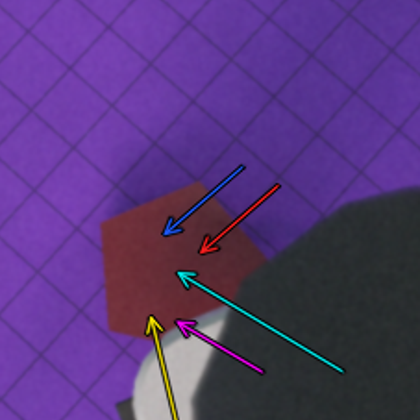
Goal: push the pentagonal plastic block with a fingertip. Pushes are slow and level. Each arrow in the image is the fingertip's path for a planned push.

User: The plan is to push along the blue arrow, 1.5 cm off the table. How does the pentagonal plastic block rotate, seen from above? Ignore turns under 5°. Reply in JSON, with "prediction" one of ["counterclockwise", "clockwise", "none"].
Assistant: {"prediction": "counterclockwise"}
